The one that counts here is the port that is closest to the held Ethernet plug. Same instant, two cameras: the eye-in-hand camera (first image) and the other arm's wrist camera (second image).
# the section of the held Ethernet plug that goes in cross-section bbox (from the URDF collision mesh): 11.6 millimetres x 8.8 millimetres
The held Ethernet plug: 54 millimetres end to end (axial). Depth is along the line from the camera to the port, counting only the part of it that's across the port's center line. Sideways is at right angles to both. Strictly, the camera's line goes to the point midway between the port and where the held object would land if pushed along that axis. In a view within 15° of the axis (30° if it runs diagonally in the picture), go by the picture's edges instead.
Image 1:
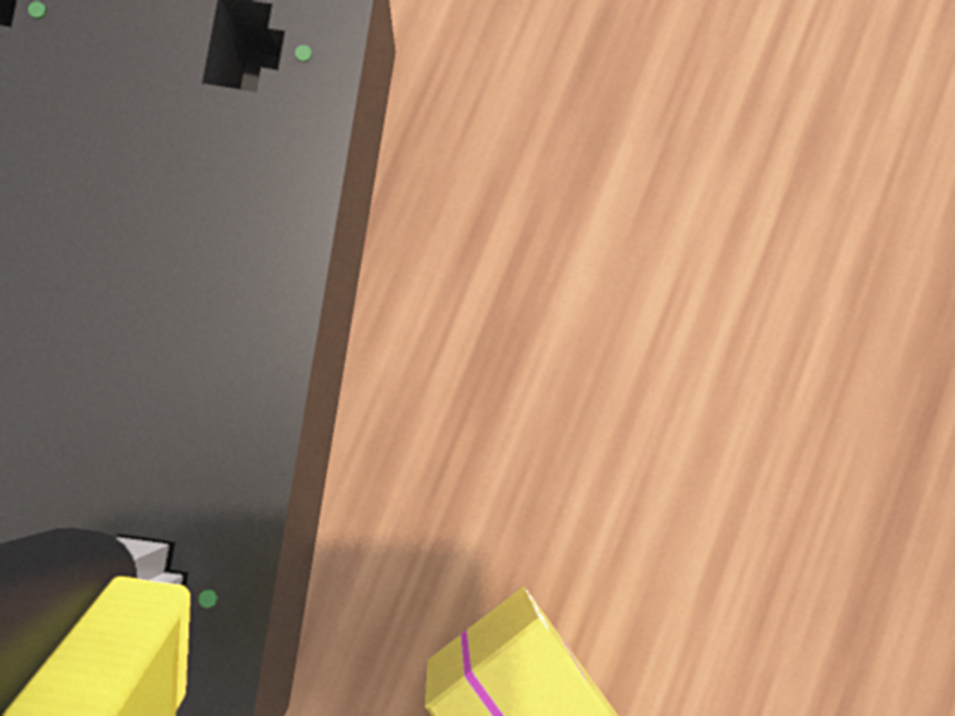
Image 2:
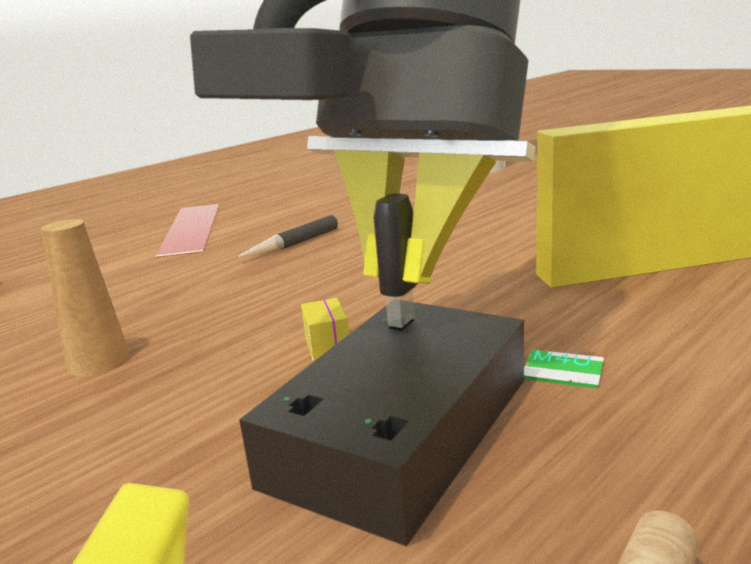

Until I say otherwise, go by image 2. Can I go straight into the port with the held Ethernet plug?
Yes. It's lined up and straight, so guide it straight in.
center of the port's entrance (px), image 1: x=137, y=588
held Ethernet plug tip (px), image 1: x=132, y=590
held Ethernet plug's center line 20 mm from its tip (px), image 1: x=44, y=637
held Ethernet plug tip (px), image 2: x=401, y=321
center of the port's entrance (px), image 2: x=401, y=323
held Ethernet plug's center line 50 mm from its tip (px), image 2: x=392, y=207
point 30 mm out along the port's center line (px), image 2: x=396, y=257
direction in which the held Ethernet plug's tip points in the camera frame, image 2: [0.08, 0.92, 0.37]
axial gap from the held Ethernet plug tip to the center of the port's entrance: 1.3 mm
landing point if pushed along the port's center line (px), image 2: x=401, y=324
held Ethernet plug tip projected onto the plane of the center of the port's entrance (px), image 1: x=136, y=587
